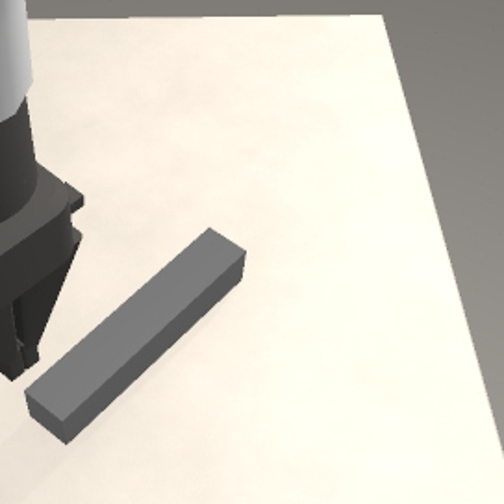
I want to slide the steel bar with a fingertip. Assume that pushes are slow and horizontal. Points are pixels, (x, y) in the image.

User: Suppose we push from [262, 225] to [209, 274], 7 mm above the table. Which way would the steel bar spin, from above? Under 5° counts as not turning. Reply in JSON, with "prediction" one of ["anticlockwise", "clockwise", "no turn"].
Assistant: {"prediction": "no turn"}
